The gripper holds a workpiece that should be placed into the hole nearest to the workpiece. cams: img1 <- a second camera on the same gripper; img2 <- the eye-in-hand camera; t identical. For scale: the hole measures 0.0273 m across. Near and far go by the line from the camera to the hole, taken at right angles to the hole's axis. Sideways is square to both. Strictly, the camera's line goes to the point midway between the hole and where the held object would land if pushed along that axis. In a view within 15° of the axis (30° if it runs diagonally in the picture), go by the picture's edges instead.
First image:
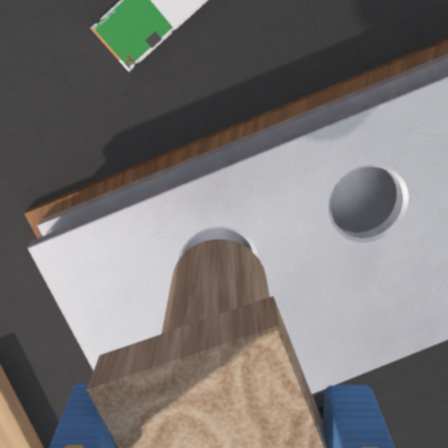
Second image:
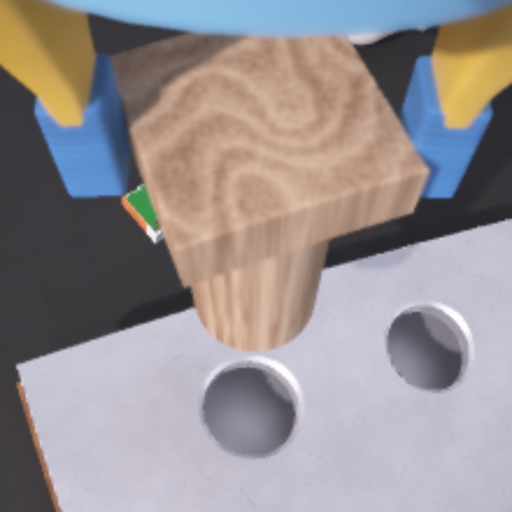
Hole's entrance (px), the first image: [218, 264]
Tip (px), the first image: [219, 283]
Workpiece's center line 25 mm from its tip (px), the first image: [218, 327]
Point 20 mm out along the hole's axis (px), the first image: [226, 289]
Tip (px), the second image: [254, 294]
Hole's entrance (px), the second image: [252, 406]
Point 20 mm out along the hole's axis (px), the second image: [262, 387]
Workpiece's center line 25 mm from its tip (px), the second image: [255, 241]
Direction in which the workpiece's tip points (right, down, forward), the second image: [0.00, 0.26, 0.97]
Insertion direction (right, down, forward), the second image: [-0.13, 0.24, 0.96]
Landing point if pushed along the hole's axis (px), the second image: [232, 356]
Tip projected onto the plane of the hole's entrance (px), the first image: [203, 228]

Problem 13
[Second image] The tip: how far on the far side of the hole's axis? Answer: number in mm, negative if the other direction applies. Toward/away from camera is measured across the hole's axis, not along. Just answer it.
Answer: 11.1

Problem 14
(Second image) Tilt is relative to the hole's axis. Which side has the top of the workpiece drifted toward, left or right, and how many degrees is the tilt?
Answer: Left, 7°

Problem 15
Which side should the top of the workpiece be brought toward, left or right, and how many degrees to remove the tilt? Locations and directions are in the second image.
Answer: Right, 7°
